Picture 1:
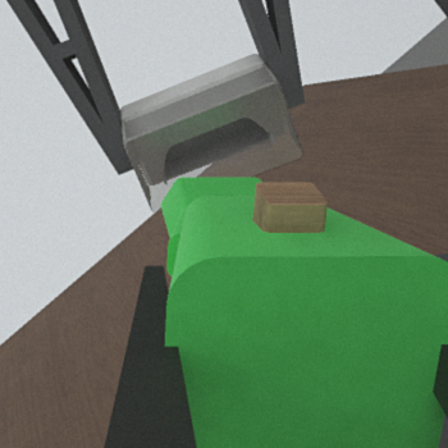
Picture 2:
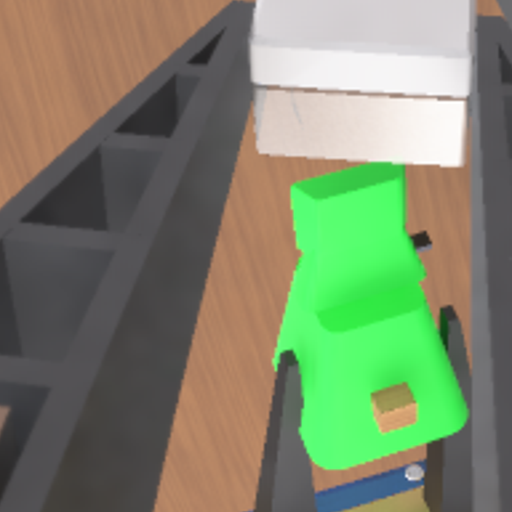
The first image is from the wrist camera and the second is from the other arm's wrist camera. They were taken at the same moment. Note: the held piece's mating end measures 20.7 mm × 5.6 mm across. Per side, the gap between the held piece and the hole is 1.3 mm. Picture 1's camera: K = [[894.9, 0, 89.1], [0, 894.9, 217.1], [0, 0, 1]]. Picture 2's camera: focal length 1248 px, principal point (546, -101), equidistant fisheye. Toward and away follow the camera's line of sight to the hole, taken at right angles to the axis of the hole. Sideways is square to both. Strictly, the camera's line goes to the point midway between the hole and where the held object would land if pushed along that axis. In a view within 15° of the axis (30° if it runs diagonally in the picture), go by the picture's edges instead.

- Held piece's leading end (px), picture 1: (217, 190)
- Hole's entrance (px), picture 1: (214, 149)
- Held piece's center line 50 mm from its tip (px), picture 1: (278, 325)
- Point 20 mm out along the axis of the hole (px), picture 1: (228, 187)
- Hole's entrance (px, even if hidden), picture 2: (364, 122)
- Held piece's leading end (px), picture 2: (352, 179)
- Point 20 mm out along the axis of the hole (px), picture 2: (364, 204)
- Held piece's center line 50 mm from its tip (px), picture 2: (365, 347)
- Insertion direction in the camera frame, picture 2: [0.10, -0.82, -0.57]
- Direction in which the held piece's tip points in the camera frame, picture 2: [0.06, -0.82, -0.57]
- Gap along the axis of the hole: 1.56 cm
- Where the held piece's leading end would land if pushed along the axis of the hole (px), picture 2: (351, 114)
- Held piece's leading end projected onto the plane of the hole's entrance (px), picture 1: (206, 161)
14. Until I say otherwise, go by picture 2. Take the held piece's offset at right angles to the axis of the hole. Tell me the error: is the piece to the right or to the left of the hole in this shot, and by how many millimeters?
To the left, 2.0 millimeters
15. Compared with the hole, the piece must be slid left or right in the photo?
Right
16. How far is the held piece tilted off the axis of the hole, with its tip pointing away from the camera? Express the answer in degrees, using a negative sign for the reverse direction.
+1
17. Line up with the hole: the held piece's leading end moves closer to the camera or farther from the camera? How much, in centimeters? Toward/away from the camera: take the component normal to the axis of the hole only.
Closer, 0.18 cm
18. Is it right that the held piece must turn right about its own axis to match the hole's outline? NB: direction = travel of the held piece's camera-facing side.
No
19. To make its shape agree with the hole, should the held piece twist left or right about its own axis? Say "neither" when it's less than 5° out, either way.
Left
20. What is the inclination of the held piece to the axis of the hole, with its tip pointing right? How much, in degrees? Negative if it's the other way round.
-2
